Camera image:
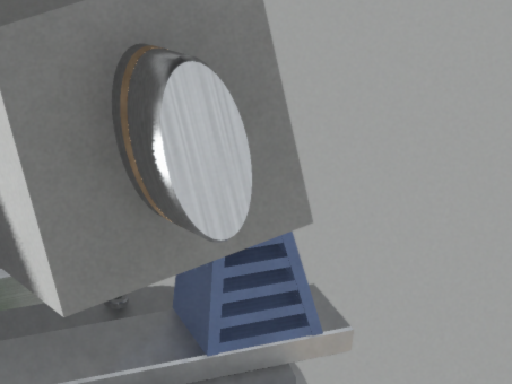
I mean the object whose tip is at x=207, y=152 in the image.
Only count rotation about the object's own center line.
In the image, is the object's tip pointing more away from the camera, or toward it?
toward
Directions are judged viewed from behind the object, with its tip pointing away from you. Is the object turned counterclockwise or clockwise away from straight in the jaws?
clockwise
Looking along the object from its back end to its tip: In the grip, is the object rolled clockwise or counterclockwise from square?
clockwise
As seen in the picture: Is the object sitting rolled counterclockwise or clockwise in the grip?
counterclockwise
